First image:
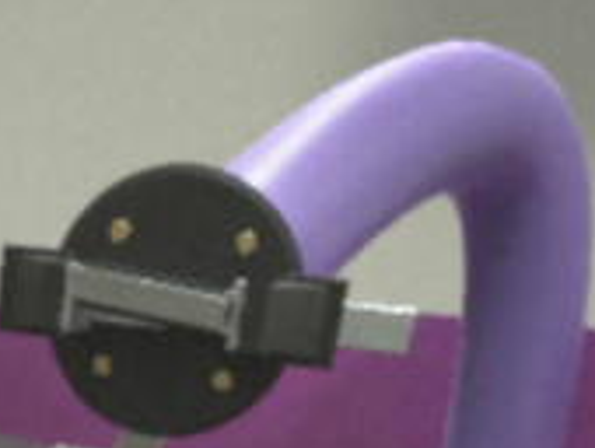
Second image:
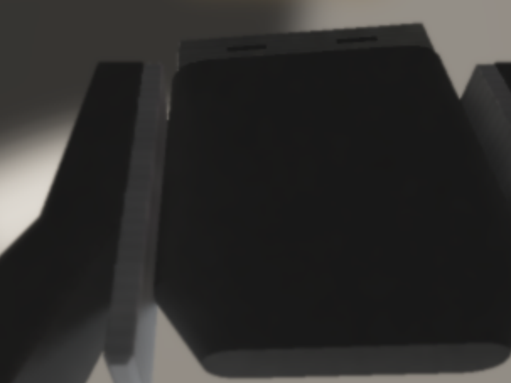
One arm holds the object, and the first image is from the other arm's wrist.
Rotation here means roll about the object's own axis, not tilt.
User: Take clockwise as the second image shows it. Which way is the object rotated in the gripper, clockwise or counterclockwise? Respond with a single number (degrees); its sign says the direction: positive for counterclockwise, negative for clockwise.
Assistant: 6
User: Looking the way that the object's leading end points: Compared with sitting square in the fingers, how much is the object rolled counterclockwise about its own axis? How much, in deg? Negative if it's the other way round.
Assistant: 6
